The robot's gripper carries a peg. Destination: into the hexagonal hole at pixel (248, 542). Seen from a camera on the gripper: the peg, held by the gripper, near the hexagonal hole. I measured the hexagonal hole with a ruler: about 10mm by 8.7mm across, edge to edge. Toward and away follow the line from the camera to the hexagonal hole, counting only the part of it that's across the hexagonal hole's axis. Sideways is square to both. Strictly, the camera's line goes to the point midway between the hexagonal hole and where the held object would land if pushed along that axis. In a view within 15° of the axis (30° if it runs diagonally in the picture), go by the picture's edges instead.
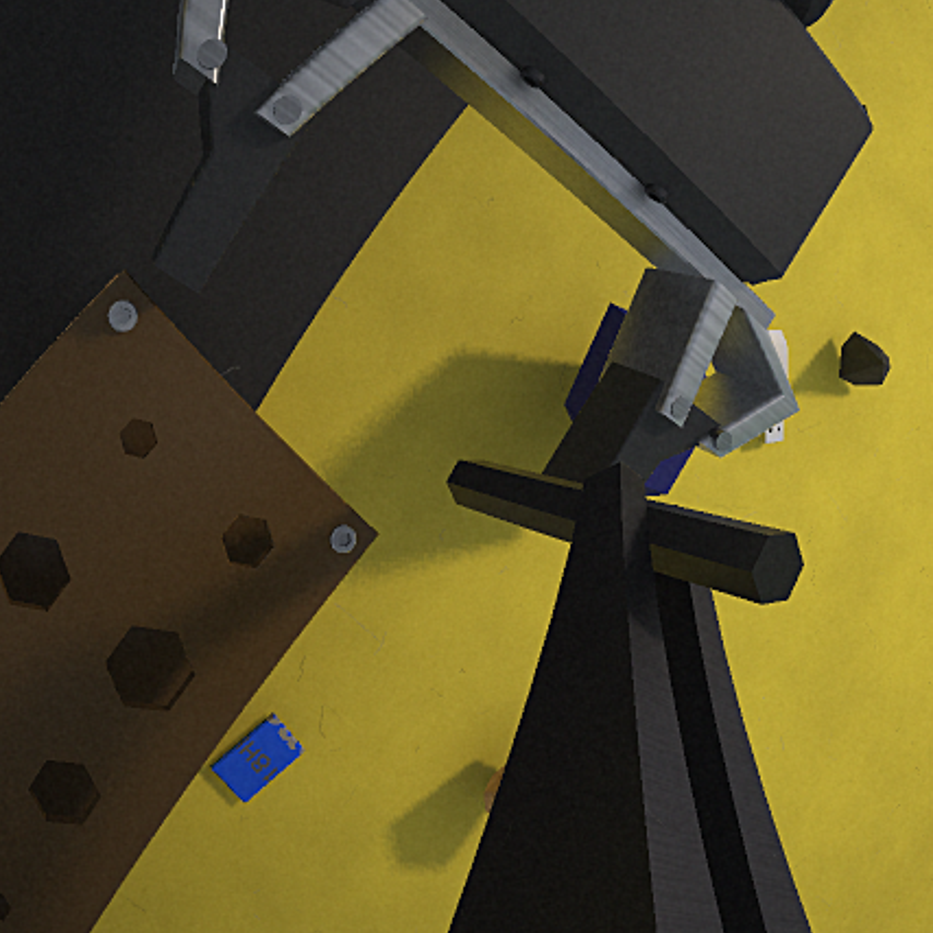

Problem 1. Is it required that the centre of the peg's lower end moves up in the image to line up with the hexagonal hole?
No

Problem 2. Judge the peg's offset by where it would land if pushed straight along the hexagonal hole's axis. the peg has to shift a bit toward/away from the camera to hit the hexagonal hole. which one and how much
toward, 33.1 mm

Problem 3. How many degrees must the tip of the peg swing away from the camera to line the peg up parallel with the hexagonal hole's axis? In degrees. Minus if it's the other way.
1

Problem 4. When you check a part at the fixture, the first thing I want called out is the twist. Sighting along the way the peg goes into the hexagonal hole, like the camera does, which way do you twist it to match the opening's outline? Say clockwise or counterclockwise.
clockwise

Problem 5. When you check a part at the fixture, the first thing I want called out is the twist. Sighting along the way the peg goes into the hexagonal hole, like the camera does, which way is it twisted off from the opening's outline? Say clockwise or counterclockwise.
counterclockwise

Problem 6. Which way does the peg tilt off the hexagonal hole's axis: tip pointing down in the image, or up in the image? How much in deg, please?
1° up

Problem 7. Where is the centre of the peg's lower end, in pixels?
(468, 481)

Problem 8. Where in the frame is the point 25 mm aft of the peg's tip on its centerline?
(540, 502)

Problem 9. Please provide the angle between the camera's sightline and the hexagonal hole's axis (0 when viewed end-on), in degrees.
16

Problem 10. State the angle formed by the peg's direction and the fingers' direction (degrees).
57

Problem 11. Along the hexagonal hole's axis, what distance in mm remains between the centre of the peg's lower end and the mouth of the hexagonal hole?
6.7 mm

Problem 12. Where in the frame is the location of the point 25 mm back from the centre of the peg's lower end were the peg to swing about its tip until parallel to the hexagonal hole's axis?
(538, 500)

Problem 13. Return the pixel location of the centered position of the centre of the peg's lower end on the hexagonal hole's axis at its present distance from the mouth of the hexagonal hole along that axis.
(256, 549)

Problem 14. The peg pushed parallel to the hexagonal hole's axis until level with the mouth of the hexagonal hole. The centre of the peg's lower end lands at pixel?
(453, 477)

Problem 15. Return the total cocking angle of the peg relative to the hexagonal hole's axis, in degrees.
1
